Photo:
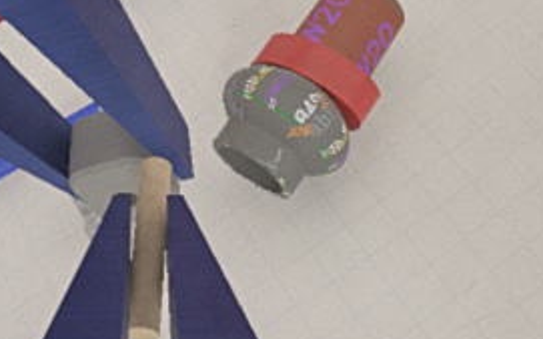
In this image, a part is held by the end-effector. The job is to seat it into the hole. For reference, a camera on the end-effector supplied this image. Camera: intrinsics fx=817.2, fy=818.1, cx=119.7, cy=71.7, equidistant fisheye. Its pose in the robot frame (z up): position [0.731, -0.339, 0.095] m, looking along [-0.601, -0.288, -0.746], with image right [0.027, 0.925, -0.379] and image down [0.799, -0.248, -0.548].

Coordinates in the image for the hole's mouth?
(125, 201)

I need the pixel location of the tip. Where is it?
(155, 166)

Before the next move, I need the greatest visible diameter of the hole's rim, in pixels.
28 px

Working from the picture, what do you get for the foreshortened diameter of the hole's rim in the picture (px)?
15 px

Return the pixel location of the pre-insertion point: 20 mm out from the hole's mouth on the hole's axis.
(124, 279)

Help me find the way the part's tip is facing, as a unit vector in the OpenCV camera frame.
[0.09, -0.71, 0.70]

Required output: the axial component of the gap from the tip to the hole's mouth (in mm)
8 mm

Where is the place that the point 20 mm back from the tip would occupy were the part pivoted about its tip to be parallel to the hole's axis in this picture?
(157, 254)

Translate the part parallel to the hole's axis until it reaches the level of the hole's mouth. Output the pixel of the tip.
(155, 135)

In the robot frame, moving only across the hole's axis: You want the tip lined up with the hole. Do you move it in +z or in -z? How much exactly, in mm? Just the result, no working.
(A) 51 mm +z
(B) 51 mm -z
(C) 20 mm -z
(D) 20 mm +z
C

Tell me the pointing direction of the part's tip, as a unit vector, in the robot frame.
[-0.98, 0.06, -0.17]

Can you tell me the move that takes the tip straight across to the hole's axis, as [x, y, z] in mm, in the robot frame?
[2.1, -14.8, -20.3]

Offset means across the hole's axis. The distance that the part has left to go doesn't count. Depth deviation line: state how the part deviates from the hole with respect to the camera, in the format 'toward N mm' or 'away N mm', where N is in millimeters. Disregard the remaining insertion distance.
toward 24 mm

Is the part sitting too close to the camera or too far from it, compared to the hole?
Too close

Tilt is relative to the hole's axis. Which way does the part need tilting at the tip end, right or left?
Left
